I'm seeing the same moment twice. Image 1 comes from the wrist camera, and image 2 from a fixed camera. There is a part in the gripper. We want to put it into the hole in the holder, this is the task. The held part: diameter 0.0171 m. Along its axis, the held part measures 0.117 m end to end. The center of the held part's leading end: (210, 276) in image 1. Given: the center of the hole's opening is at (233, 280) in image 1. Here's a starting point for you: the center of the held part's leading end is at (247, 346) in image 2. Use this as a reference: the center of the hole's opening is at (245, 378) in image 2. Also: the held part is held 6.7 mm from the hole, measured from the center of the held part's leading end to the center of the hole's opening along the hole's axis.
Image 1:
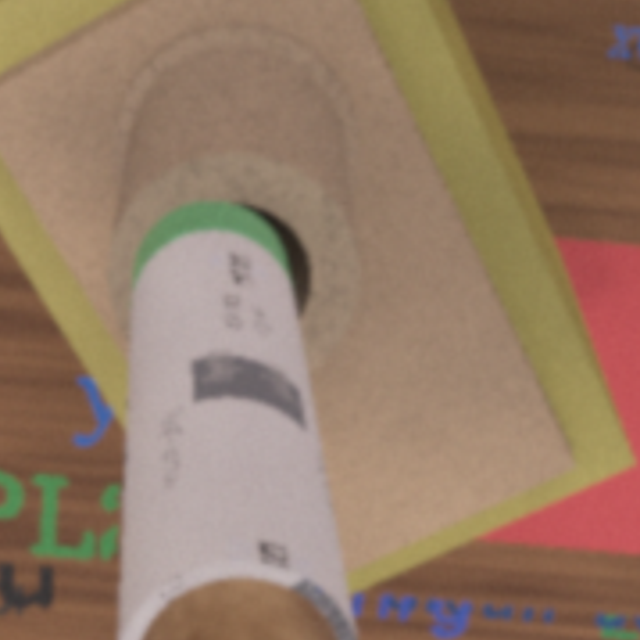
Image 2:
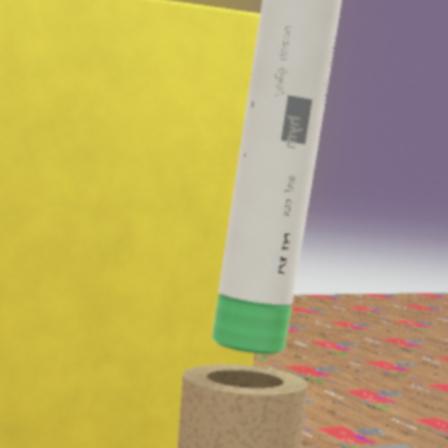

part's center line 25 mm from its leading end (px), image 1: (216, 358)
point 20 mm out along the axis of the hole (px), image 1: (232, 353)
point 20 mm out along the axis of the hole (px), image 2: (252, 292)
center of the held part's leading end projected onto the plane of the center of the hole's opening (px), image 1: (211, 253)
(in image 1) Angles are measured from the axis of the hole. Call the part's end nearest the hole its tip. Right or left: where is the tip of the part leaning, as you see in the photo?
left
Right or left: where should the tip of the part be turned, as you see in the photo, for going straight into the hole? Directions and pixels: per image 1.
right
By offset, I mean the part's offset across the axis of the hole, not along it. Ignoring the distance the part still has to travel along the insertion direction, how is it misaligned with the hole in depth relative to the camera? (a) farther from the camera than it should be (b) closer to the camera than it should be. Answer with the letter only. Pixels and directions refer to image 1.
b
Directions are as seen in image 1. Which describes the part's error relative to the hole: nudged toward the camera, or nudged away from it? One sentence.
It's nudged toward the camera.
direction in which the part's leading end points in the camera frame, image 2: [-0.15, 0.97, 0.18]
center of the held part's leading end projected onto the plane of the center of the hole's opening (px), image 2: (245, 374)
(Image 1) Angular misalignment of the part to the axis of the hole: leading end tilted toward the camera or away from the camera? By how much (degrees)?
3.7° away
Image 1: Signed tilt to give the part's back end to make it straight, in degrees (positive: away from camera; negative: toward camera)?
+3.7°
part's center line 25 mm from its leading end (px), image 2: (264, 239)
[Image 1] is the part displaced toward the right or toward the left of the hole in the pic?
toward the left
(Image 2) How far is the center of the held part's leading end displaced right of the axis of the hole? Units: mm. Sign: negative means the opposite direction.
0
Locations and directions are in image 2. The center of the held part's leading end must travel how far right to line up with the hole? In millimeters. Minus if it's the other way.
0
